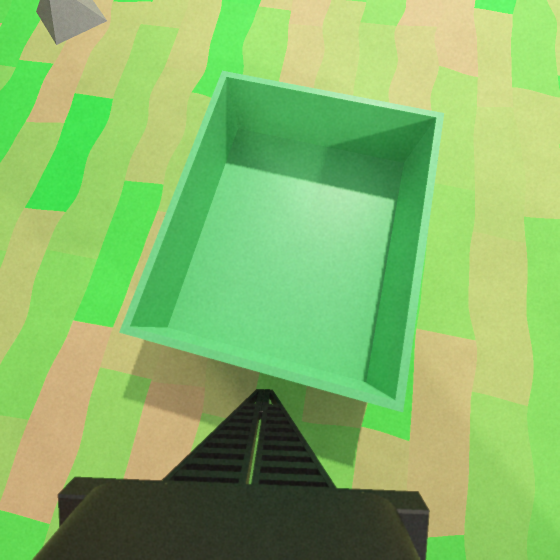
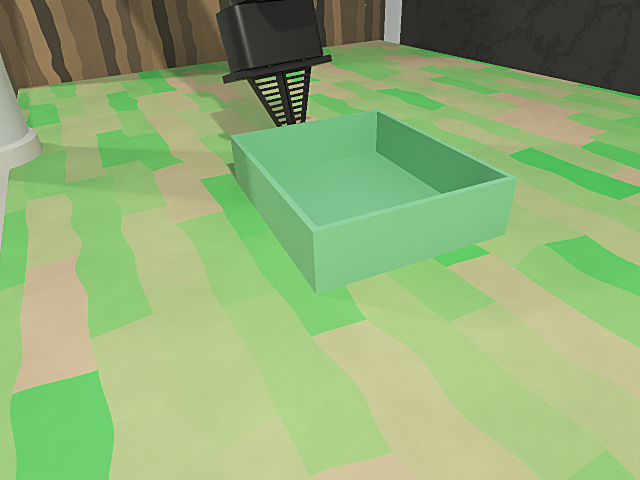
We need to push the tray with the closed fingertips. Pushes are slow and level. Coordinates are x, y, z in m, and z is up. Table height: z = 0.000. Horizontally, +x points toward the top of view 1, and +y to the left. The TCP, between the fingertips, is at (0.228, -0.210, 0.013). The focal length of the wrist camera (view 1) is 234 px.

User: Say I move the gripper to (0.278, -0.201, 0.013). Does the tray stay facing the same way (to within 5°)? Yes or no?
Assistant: No

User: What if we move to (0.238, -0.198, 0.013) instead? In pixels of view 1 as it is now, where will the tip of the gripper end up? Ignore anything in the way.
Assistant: (243, 373)
